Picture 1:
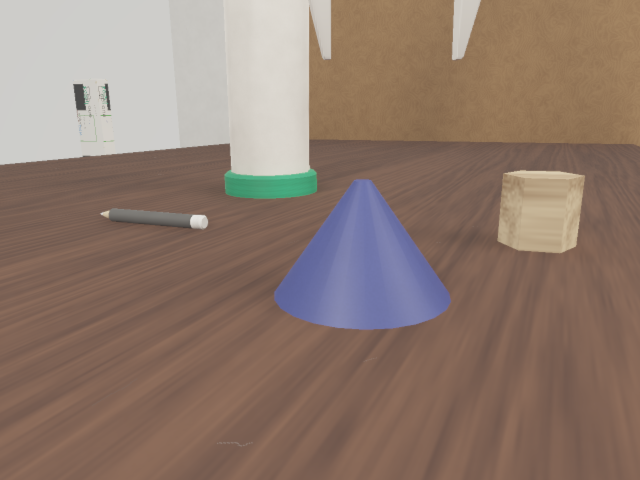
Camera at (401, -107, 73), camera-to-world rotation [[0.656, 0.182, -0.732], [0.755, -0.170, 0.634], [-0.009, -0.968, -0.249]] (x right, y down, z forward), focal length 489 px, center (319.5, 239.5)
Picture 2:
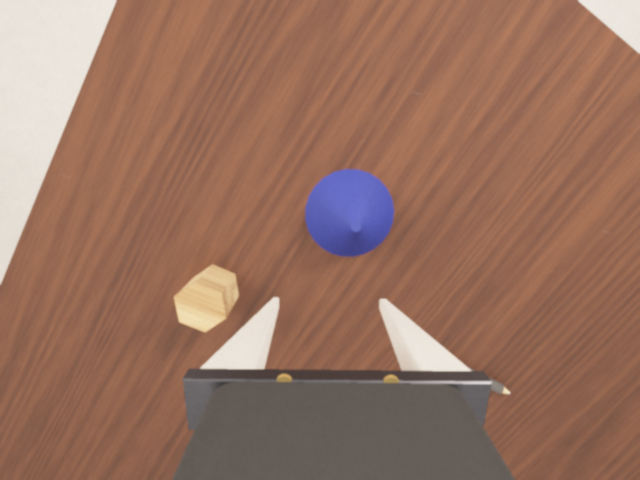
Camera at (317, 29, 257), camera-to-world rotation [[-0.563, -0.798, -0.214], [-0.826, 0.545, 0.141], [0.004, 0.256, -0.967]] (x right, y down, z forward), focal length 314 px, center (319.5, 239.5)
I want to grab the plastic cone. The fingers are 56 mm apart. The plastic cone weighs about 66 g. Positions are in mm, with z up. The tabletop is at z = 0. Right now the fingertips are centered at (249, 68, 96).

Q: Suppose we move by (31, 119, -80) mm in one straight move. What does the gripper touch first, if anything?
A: The hexagonal wooden block

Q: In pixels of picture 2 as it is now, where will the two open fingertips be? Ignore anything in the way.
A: (153, 305) and (220, 306)
